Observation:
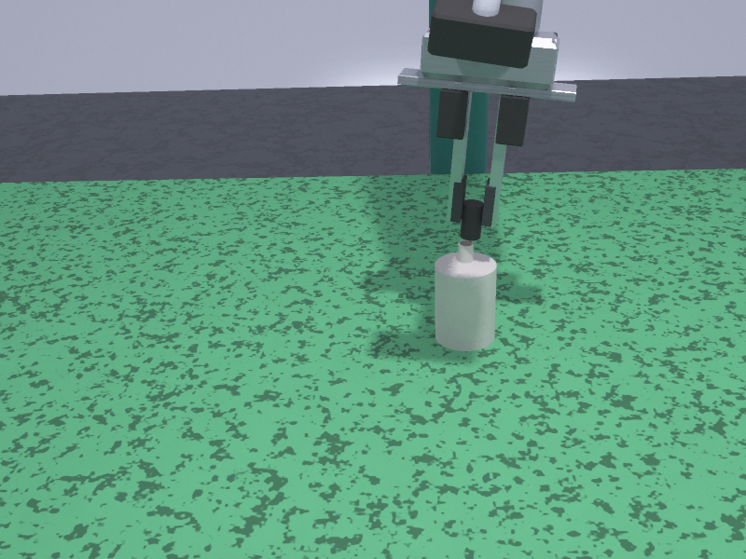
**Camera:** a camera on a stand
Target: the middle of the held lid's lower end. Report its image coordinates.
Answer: x=470, y=236
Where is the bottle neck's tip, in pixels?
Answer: x=465, y=243
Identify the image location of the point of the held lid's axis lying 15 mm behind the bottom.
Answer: x=472, y=216
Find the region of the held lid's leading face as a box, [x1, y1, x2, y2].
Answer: [459, 232, 480, 241]
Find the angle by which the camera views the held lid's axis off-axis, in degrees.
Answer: 66
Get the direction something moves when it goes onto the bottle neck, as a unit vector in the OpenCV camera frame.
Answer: [0.04, 0.90, 0.43]
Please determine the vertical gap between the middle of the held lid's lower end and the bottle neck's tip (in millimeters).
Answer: 6
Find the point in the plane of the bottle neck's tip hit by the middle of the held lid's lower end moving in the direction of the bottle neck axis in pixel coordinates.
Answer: x=470, y=243
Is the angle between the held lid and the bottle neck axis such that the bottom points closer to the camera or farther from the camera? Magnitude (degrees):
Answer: 1° farther
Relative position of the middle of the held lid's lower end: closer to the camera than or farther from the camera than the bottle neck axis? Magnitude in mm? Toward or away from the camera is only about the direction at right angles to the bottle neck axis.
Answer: 2 mm closer
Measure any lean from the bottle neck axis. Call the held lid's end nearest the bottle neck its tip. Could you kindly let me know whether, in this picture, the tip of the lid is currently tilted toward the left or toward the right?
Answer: The tip is tilted toward the left.
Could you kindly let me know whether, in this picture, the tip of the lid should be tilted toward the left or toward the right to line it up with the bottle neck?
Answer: The tip should be tilted toward the right.
